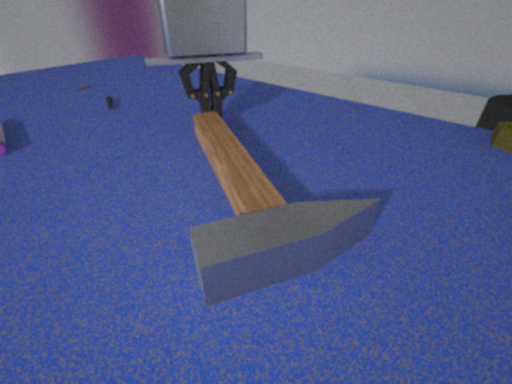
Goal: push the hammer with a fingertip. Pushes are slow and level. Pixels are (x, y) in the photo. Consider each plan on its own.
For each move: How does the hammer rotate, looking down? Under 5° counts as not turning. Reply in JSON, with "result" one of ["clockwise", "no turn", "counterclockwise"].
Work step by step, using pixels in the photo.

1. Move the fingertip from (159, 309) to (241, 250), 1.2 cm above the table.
Center of mass: (270, 231)
Looking along the push, its line passes 0.3 cm left of the center of mass.
That leaves almost no lever to turn it.
Answer: {"result": "no turn"}

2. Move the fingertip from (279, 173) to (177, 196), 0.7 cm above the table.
Center of mass: (270, 231)
Looking along the push, its line passes 7.2 cm right of the center of mass.
Pushing on the right turns it counterclockwise.
Answer: {"result": "counterclockwise"}

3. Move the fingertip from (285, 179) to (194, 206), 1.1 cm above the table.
Center of mass: (270, 231)
Looking along the push, its line passes 5.1 cm right of the center of mass.
Pushing on the right turns it counterclockwise.
Answer: {"result": "counterclockwise"}

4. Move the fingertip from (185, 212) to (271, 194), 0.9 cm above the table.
Center of mass: (270, 231)
Looking along the push, its line passes 4.4 cm left of the center of mass.
Pushing on the left turns it clockwise.
Answer: {"result": "clockwise"}

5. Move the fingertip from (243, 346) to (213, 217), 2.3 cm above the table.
Center of mass: (270, 231)
Looking along the push, its line passes 3.3 cm left of the center of mass.
Pushing on the left turns it clockwise.
Answer: {"result": "clockwise"}

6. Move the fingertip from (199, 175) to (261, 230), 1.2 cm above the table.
Center of mass: (270, 231)
Looking along the push, its line passes 0.2 cm right of the center of mass.
The fingertip meets that side 74° from head-on, so it slides along it, and the force ends up left of the center of mass.
That turns it clockwise.
Answer: {"result": "clockwise"}

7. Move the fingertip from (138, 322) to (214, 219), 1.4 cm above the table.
Center of mass: (270, 231)
Looking along the push, its line passes 3.8 cm left of the center of mass.
Pushing on the left turns it clockwise.
Answer: {"result": "clockwise"}

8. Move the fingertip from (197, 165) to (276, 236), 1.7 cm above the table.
Center of mass: (270, 231)
Looking along the push, its line passes 0.1 cm right of the center of mass.
The fingertip meets that side 75° from head-on, so it slides along it, and the force ends up left of the center of mass.
That turns it clockwise.
Answer: {"result": "clockwise"}
